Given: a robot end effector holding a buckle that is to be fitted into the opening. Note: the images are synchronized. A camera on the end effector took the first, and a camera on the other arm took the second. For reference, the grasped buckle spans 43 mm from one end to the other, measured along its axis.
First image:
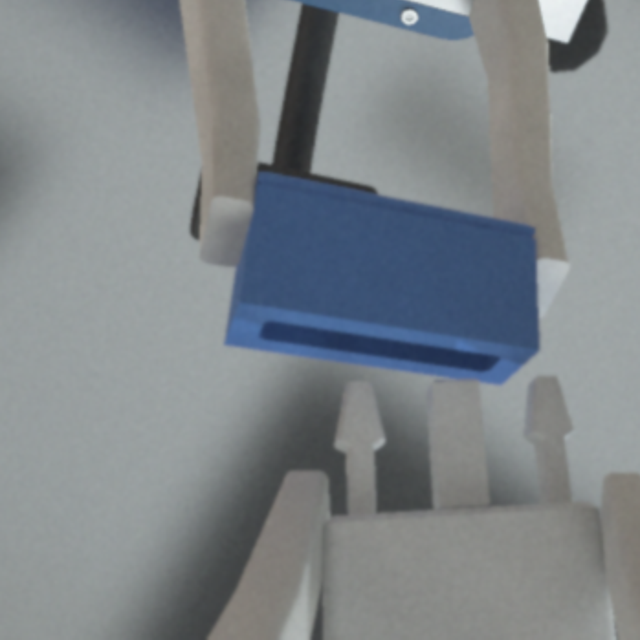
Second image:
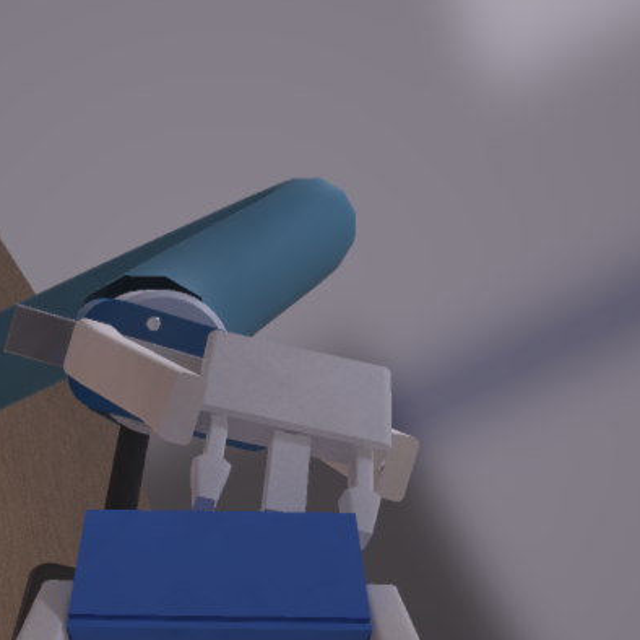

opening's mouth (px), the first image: [382, 347]
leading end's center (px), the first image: [452, 383]
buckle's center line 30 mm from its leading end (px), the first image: [467, 584]
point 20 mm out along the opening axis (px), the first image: [375, 472]
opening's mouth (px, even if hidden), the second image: [220, 539]
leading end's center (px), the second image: [281, 523]
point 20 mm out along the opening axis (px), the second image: [221, 457]
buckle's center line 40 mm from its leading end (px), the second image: [296, 369]
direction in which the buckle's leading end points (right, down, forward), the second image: [-0.13, 0.71, -0.69]
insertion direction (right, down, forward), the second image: [-0.01, 0.65, -0.76]
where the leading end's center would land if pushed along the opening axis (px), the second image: [282, 543]
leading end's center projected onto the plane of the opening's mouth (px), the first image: [452, 355]

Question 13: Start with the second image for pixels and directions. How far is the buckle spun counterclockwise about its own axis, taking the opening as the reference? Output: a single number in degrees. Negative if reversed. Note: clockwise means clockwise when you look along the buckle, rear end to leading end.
10

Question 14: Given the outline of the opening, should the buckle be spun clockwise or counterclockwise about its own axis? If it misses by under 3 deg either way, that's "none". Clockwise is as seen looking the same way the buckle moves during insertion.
clockwise

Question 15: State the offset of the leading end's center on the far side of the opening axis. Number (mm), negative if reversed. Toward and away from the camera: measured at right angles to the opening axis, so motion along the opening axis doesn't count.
1.6

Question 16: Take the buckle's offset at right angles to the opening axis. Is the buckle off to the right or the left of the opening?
It's off to the right.

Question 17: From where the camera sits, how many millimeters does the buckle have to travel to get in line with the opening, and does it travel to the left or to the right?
11.4 mm, to the left

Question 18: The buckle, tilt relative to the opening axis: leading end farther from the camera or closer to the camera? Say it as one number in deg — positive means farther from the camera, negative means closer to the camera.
5

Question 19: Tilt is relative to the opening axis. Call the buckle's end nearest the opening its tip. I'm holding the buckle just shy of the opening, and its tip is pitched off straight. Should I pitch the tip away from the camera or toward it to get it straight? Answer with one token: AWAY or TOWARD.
TOWARD

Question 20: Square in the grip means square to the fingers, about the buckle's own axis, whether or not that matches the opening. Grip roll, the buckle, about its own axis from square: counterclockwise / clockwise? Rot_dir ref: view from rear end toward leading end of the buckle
clockwise

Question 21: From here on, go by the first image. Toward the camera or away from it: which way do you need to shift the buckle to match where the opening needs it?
Toward

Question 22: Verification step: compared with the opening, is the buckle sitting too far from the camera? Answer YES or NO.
YES
